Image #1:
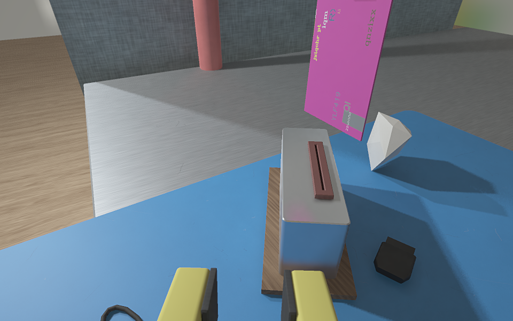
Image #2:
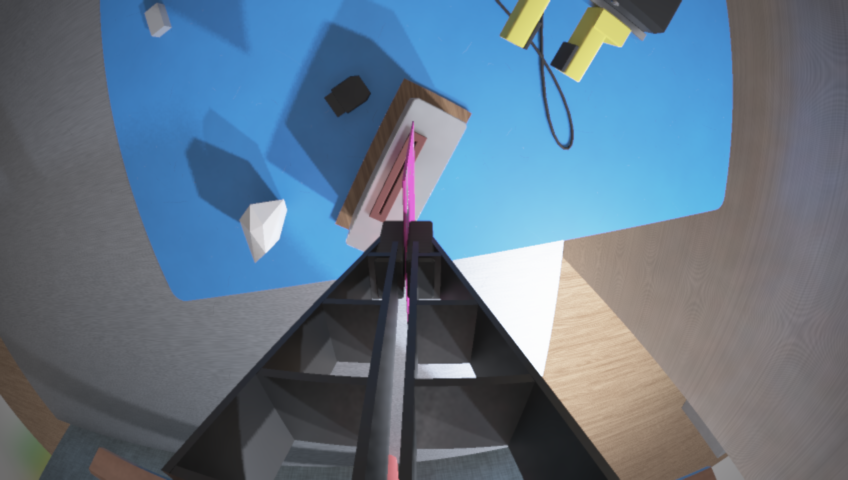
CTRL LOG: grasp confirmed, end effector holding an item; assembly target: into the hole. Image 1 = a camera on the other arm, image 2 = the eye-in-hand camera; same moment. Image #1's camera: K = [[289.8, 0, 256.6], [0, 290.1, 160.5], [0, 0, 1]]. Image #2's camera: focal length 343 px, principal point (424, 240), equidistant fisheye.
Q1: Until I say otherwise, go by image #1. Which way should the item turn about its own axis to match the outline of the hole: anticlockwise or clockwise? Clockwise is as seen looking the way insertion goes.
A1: clockwise
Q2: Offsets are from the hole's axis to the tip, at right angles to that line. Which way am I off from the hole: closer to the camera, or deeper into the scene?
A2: Closer to the camera.
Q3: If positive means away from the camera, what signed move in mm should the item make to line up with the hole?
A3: +15.9 mm
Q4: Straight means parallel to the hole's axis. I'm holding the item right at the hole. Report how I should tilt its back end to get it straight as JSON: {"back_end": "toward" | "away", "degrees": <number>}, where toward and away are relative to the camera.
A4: {"back_end": "toward", "degrees": 9}
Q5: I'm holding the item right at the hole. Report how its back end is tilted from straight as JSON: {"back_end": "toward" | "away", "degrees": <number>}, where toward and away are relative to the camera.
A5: {"back_end": "away", "degrees": 9}
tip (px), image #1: (329, 124)
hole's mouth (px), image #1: (319, 164)
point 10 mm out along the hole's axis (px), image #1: (321, 152)
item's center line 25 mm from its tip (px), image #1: (336, 80)
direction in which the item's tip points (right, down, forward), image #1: [-0.04, 0.89, 0.45]
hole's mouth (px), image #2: (397, 178)
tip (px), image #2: (413, 170)
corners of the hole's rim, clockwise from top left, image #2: (414, 142), (416, 143), (381, 212), (379, 212)
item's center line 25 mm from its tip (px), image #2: (412, 188)
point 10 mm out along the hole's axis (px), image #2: (397, 182)
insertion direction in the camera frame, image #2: [-0.10, -0.41, 0.91]
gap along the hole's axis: 40.7 mm
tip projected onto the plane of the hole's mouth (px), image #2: (409, 157)
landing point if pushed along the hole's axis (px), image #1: (320, 178)
